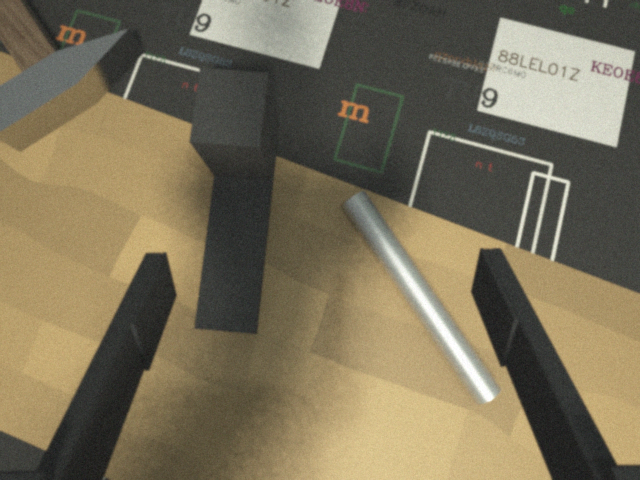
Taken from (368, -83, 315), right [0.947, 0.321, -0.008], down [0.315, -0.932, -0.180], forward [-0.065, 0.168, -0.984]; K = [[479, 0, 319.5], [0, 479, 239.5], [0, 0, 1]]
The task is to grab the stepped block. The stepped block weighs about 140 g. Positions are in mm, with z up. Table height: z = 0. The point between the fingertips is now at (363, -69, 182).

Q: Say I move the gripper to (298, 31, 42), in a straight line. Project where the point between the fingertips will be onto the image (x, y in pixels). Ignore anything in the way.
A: (275, 110)

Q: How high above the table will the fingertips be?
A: 42 mm

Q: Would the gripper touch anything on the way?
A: Yes
